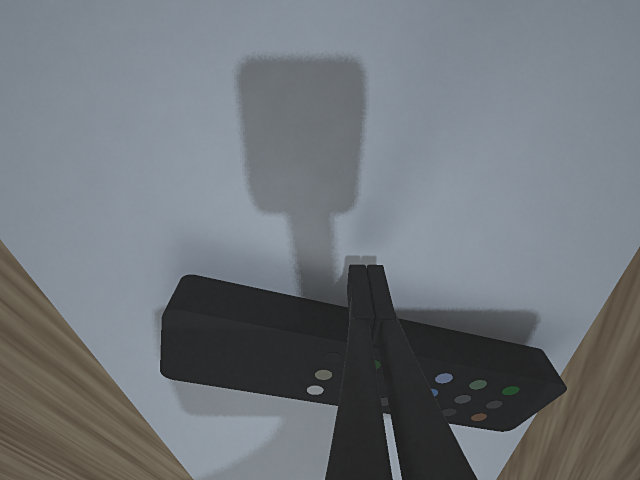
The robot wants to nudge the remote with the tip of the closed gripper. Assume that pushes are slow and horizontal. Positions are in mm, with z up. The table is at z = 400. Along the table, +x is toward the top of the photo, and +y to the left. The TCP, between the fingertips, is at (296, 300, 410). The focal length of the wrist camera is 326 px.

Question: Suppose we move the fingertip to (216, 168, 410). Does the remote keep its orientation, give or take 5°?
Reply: Yes

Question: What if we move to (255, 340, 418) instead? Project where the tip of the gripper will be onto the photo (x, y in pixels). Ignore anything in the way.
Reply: (257, 366)

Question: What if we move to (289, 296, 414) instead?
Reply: (374, 298)
